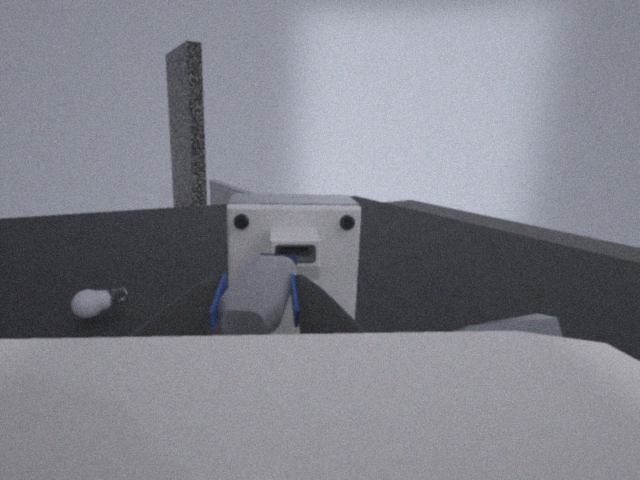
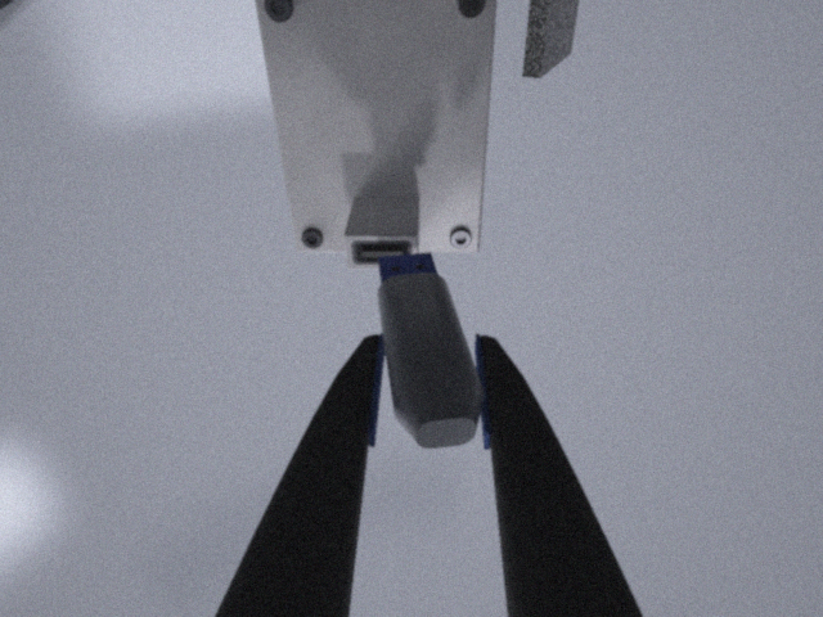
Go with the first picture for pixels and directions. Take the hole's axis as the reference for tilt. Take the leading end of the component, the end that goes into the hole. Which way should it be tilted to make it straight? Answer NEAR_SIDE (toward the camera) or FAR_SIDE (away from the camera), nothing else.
NEAR_SIDE
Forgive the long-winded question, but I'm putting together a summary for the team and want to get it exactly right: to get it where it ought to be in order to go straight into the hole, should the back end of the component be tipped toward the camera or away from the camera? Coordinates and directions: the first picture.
Away
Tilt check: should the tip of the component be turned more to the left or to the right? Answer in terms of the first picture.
left
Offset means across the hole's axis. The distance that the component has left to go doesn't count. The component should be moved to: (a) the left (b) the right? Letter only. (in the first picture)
b
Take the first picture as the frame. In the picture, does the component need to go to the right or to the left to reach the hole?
It needs to go to the right.
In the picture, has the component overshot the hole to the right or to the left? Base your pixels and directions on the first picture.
It has overshot to the left.
